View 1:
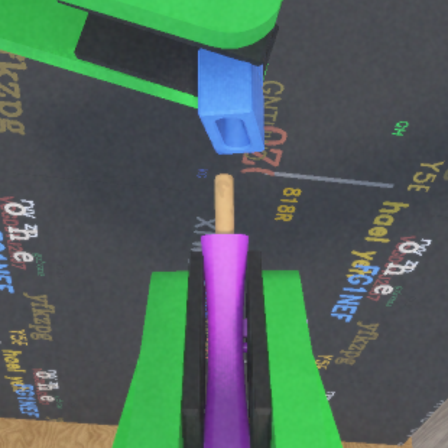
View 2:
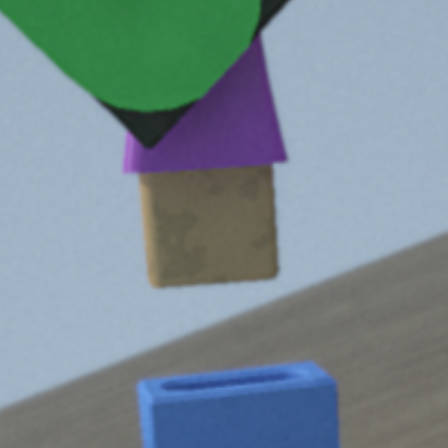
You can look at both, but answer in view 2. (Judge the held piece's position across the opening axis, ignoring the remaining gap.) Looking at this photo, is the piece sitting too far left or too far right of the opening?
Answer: It's sitting too far left.

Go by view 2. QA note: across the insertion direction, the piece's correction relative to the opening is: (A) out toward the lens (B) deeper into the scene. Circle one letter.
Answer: B

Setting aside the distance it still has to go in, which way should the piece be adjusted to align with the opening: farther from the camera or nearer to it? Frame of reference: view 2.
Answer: Farther
